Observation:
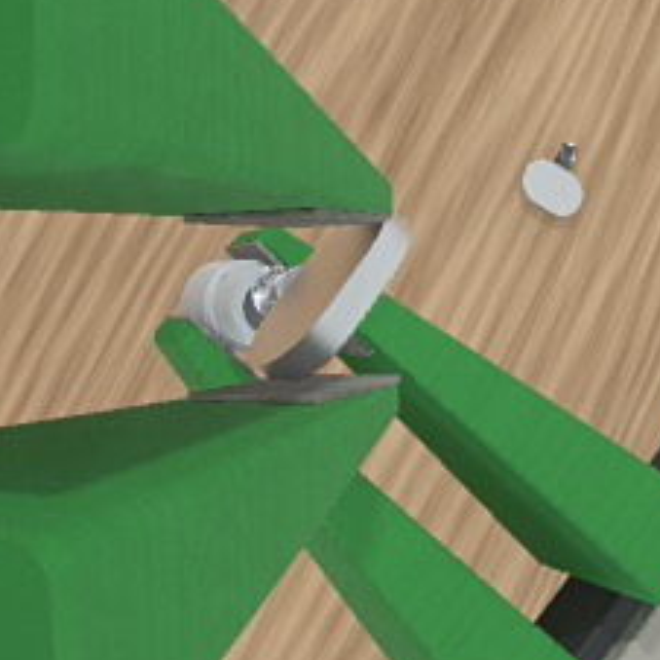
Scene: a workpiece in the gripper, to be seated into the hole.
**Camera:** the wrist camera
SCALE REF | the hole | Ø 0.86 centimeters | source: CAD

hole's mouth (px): (269, 307)
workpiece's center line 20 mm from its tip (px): (327, 292)
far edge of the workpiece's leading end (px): (299, 293)
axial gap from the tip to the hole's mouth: 2.9 mm
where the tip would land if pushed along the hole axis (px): (268, 292)
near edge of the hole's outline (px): (242, 306)
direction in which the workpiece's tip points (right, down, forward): [-0.32, 0.01, 0.95]
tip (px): (275, 292)
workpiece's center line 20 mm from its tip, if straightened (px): (327, 292)
